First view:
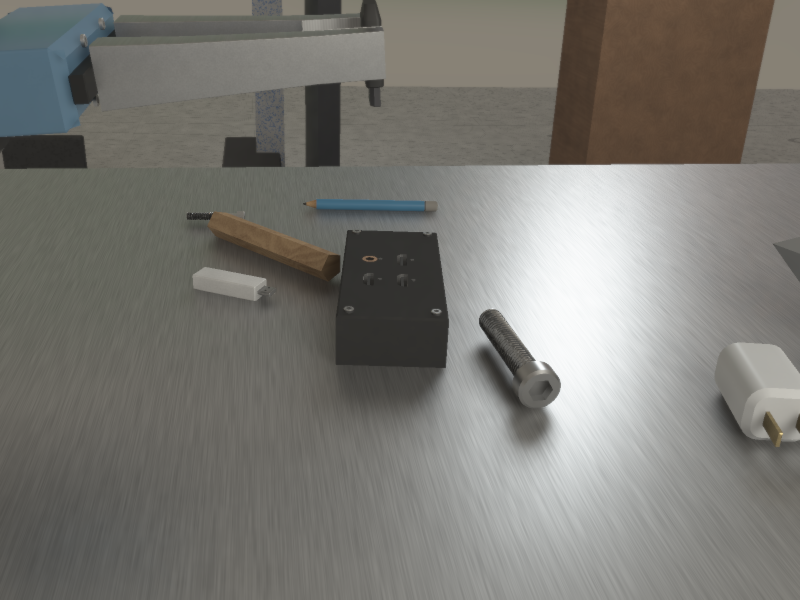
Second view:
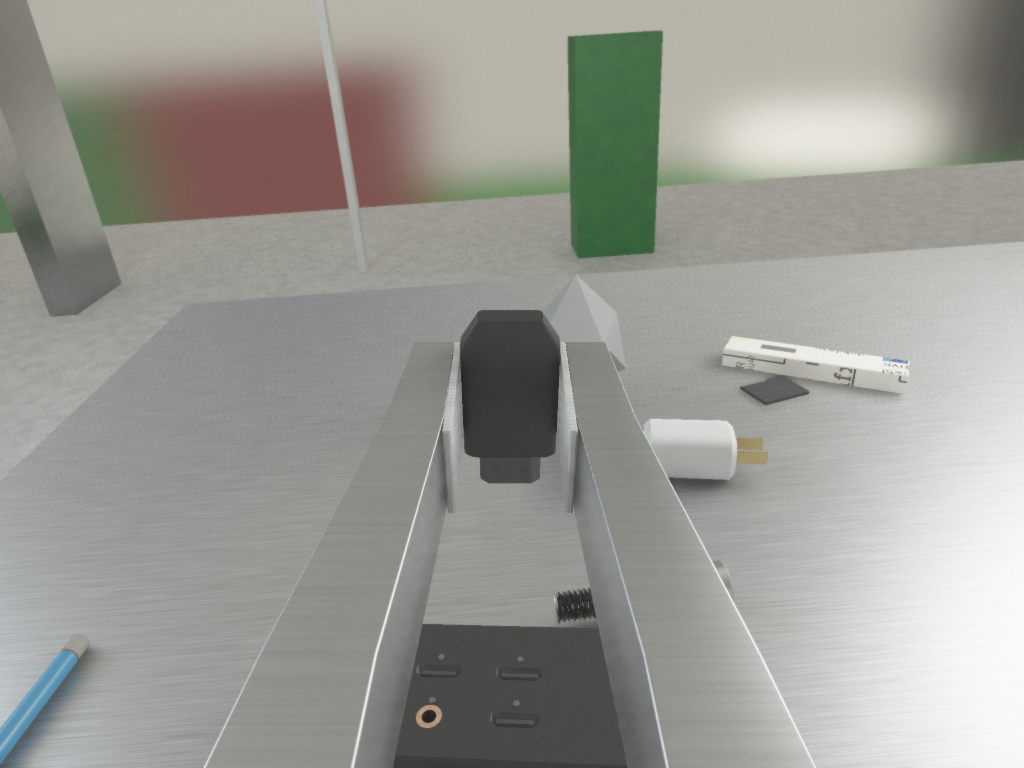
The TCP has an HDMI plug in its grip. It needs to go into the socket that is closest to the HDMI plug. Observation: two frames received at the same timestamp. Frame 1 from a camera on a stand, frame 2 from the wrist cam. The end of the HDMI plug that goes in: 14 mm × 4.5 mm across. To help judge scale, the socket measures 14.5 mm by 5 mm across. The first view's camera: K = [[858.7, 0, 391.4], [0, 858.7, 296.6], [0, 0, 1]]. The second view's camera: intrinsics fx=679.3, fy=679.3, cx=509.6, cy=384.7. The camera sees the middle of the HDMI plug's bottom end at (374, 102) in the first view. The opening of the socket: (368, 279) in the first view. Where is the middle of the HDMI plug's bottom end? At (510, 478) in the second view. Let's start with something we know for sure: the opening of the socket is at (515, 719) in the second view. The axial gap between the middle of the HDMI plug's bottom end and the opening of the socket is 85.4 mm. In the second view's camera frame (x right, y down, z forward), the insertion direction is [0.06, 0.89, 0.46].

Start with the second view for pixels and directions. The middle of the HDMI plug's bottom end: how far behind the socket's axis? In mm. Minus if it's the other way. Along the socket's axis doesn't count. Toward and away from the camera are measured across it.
0.1
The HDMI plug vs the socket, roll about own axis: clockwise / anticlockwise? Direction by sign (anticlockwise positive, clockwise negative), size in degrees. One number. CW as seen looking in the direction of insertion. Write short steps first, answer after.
Across its tip, its midline runs from (480, 478) to (539, 478)
Matched to the socket, that would run from (480, 476) to (539, 479)
So it's rolled about 5° anticlockwise
Final answer: 5
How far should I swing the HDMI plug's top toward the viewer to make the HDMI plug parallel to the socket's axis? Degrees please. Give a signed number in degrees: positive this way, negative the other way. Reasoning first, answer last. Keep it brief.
Tip at (510, 478)
30 mm back along its center line: (510, 368)
If it were straight, that would be at (501, 363)
The difference has a component of 5.0 px toward the viewer
At about 2.02 px/mm, that's 5.0 / 2.02 = 2.5 mm
Its top leans asin(2.5 / 30) = 5° that way, so its tip points away from the viewer
Final answer: -5
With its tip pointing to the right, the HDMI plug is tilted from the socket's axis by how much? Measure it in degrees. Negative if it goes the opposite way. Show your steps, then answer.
Tip at (510, 478)
30 mm back along its center line: (510, 368)
If it were straight, that would be at (501, 363)
The difference has a component of 7.6 px to the right
At about 4.68 px/mm, that's 7.6 / 4.68 = 1.6 mm
Its top leans asin(1.6 / 30) = 3° that way, so its tip points to the left
Final answer: -3
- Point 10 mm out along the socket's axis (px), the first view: (369, 259)
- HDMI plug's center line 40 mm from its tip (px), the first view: (369, 7)
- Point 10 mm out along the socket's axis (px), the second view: (513, 696)
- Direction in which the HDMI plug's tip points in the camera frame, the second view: [0.00, 0.85, 0.53]
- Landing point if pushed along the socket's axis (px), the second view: (527, 718)
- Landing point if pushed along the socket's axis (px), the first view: (369, 282)
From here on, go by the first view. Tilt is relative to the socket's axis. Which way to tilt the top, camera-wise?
Away from the camera.
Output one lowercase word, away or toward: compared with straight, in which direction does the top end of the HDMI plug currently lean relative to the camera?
toward
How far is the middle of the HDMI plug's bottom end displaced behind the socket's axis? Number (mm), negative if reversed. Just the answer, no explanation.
-3.5
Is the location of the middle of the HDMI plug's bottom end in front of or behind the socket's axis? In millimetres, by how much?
In front, 3.5 mm
